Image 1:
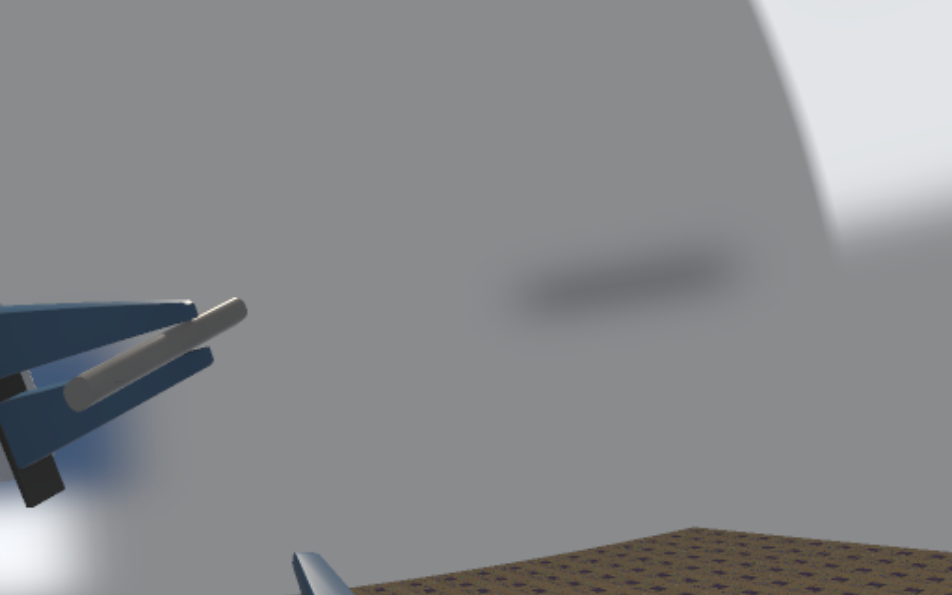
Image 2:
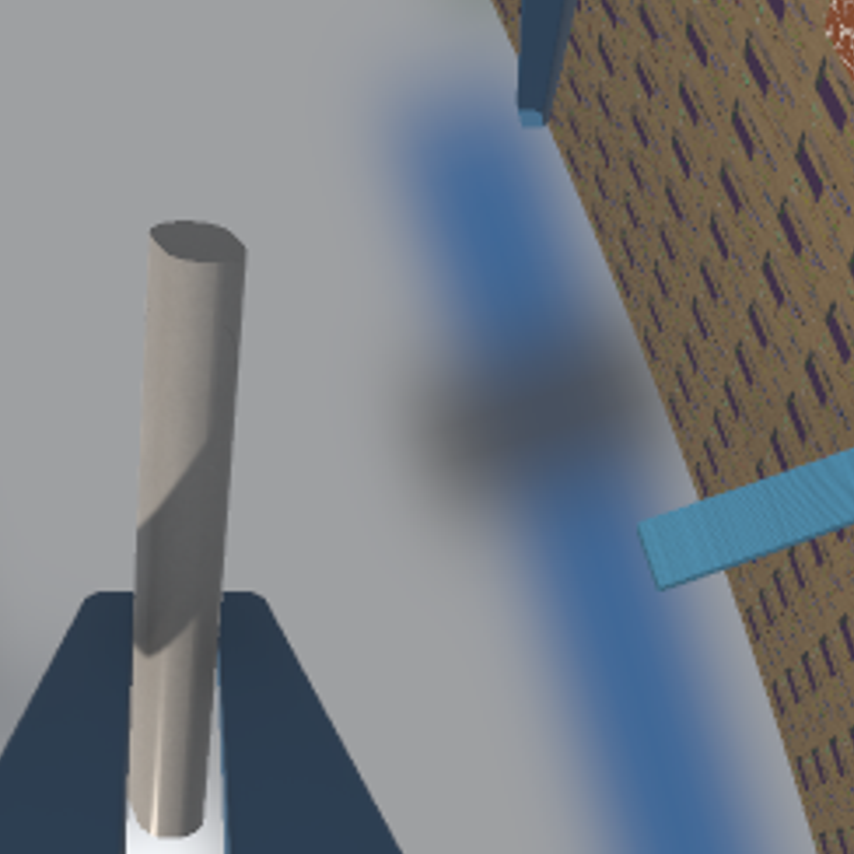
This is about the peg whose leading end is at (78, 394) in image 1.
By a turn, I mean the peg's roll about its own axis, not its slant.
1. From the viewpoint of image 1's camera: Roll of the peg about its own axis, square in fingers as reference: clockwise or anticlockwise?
Anticlockwise
